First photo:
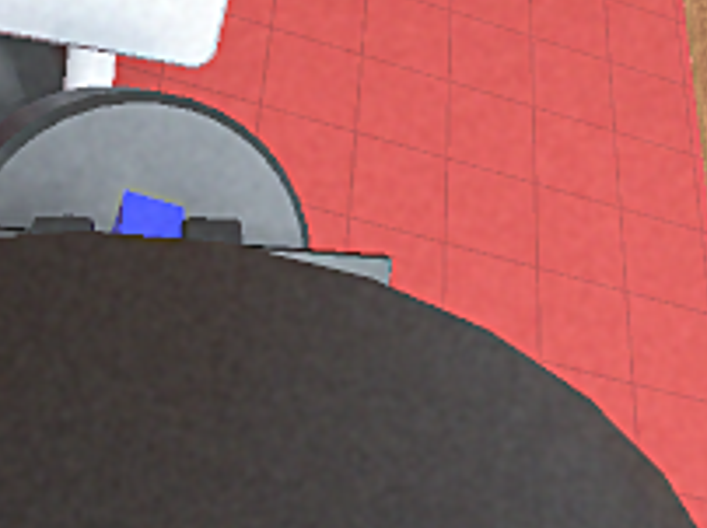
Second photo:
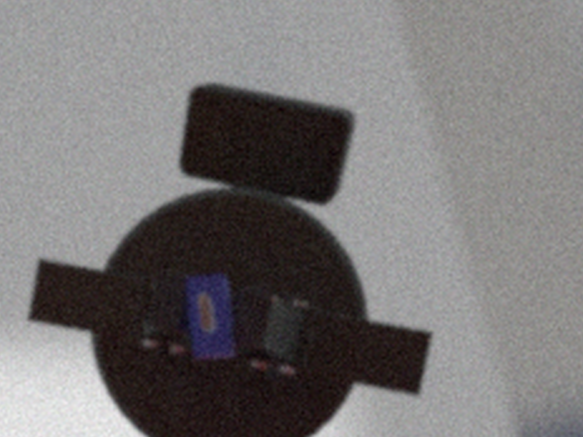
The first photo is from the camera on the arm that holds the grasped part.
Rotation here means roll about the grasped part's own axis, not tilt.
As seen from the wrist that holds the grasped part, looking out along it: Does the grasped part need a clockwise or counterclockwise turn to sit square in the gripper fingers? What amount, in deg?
17° counterclockwise

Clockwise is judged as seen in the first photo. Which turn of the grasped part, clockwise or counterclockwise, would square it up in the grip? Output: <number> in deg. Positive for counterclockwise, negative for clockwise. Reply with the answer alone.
17
